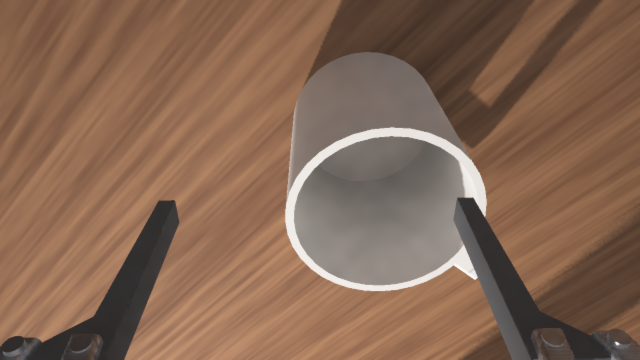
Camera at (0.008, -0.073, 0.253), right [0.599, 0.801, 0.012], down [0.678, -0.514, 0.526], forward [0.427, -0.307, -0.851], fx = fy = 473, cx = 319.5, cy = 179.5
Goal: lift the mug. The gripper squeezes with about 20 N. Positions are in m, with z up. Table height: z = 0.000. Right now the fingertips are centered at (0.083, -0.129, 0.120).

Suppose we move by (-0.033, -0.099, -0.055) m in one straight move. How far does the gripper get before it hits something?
About 0.067 m

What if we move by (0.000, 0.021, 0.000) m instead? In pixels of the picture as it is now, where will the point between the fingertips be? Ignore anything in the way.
(367, 178)

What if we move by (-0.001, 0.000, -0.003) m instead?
(315, 204)

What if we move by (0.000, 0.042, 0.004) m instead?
(425, 151)
